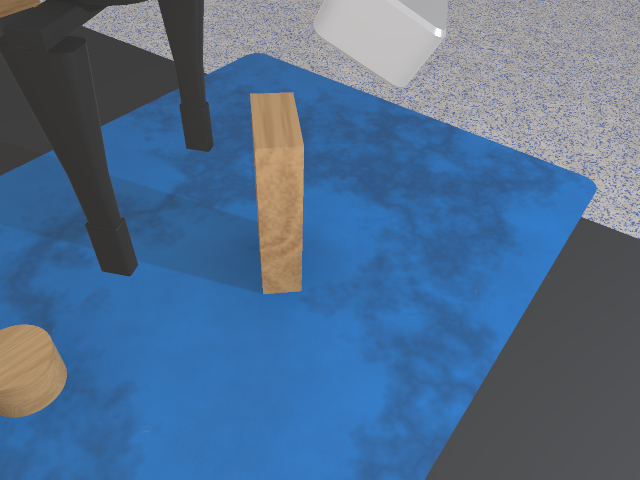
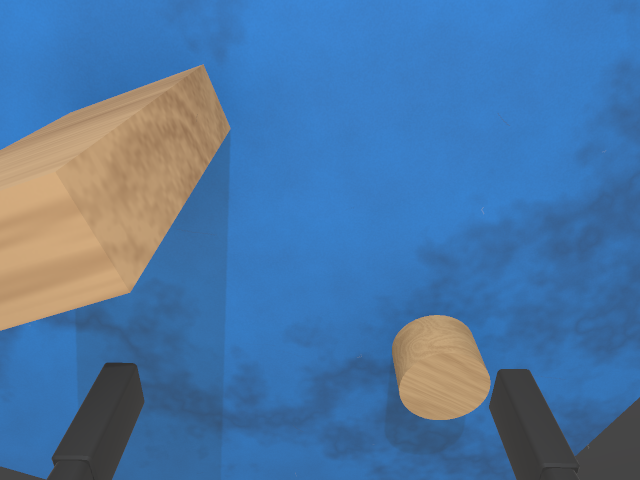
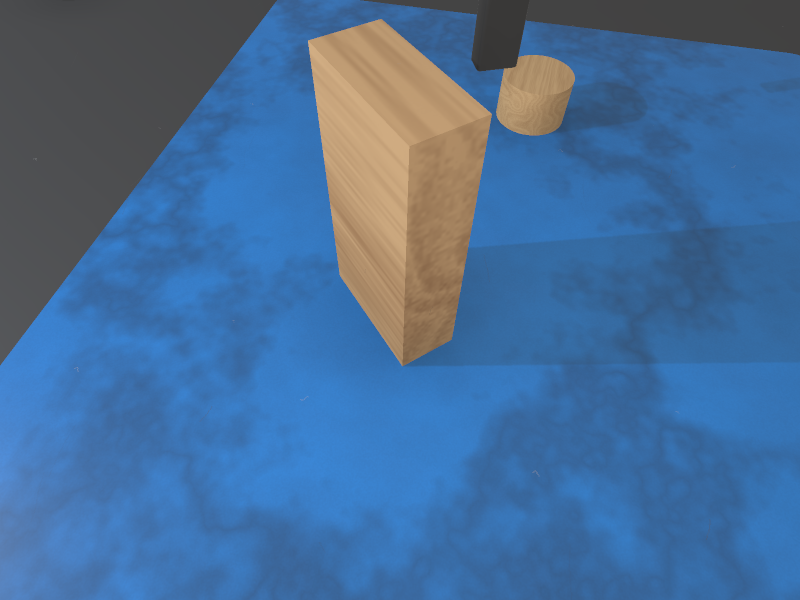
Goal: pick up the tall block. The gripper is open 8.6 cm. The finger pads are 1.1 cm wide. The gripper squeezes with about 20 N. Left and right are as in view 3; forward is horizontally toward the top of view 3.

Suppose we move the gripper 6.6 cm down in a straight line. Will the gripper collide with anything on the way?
No
